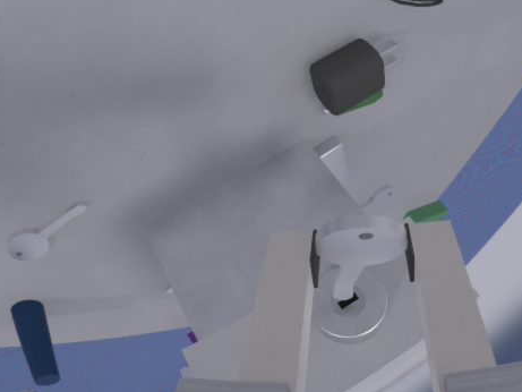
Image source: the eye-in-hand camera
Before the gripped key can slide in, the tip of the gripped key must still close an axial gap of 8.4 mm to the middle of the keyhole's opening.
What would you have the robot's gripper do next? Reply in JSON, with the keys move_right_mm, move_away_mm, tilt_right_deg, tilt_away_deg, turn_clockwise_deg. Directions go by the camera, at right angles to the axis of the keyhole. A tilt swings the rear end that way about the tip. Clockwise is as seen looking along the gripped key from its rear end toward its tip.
{"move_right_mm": 1.7, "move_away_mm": 0.8, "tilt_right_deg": -10, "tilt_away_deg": 1, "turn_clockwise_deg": -32}
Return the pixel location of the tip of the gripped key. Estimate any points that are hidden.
(342, 296)
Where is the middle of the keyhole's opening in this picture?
(348, 300)
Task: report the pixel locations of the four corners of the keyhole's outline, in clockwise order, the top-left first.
(337, 303), (354, 291), (359, 298), (341, 309)
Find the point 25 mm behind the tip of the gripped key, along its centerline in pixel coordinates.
(351, 270)
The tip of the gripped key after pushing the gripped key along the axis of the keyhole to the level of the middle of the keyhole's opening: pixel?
(343, 303)
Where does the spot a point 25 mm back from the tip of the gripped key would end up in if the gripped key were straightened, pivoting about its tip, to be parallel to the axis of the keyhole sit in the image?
(337, 271)
